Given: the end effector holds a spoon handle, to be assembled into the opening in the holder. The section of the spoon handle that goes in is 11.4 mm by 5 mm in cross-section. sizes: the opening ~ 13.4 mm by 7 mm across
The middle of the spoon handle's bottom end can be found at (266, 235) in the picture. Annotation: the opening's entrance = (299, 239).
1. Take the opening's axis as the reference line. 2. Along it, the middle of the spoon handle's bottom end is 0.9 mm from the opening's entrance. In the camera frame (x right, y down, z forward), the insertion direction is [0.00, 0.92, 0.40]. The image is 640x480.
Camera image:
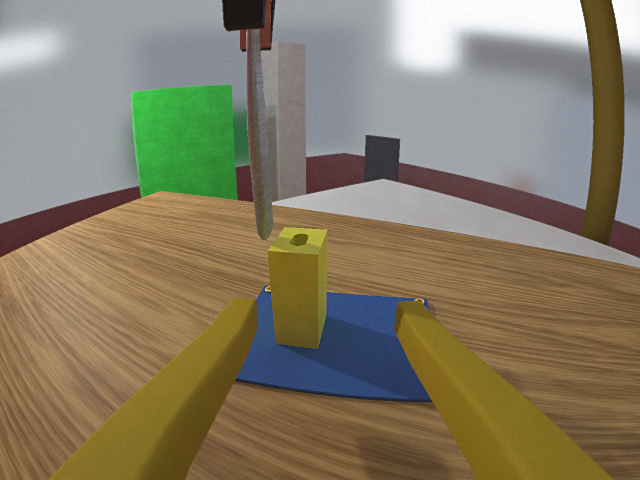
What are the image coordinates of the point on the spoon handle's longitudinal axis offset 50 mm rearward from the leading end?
(257, 122)
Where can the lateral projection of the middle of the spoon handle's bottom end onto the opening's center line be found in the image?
(299, 237)
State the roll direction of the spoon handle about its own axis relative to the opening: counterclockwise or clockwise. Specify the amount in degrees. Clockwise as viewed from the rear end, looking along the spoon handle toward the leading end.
clockwise, 3°
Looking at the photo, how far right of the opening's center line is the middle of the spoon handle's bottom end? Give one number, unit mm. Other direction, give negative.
-15
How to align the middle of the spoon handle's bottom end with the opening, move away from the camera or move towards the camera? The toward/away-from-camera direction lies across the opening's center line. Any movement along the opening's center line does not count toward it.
towards
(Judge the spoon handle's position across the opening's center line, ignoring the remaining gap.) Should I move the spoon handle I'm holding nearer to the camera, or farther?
I should move it nearer.
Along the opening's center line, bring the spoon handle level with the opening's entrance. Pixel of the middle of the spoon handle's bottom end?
(266, 237)
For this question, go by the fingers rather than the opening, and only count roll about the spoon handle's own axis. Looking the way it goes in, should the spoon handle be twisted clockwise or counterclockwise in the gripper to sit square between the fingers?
It should be twisted counterclockwise in the gripper.
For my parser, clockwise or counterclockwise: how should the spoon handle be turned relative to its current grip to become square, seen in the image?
counterclockwise
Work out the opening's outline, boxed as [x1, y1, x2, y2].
[289, 233, 309, 245]
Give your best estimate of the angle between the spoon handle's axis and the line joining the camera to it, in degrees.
59°
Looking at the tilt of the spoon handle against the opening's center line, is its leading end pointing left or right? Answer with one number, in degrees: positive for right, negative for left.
+1
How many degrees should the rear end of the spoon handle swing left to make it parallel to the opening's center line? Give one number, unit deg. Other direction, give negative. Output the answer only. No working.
-1
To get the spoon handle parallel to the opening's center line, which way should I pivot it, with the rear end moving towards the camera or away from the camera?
away
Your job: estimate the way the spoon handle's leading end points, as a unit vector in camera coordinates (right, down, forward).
[0.00, 0.84, 0.54]
